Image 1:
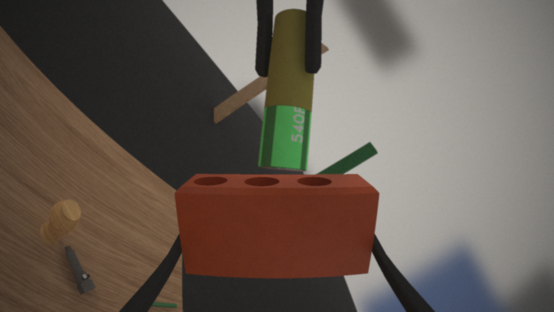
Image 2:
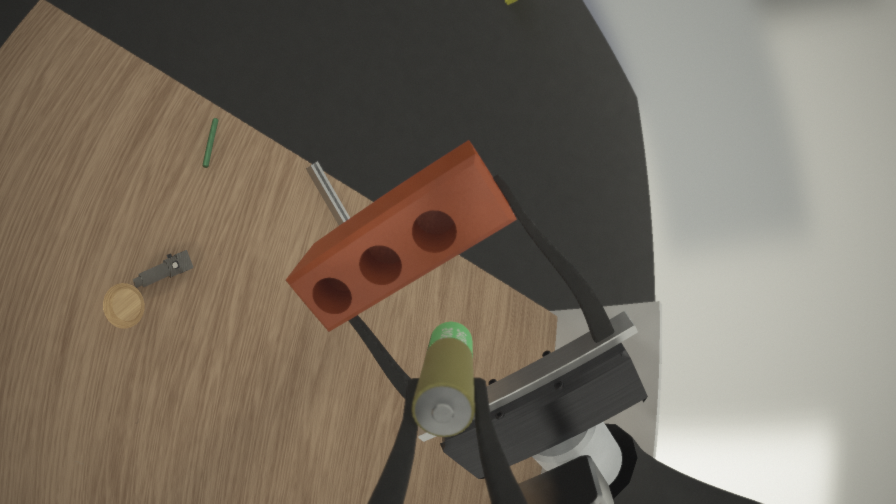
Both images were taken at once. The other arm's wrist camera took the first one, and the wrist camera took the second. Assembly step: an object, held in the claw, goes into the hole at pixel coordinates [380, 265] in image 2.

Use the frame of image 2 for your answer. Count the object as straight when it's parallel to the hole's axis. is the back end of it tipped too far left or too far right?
left
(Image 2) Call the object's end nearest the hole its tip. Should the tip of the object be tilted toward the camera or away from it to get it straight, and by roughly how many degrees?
Toward the camera, 14.2°
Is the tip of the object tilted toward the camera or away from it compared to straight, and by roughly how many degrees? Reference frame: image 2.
Away from the camera, 14.2°
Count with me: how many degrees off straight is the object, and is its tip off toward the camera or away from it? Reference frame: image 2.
14.2 degrees, away from the camera.
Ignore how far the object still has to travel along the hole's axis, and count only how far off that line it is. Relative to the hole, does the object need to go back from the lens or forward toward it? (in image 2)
Forward toward the lens, 18.8 mm.
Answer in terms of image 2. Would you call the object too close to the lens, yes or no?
No
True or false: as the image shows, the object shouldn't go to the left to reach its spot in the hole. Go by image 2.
False
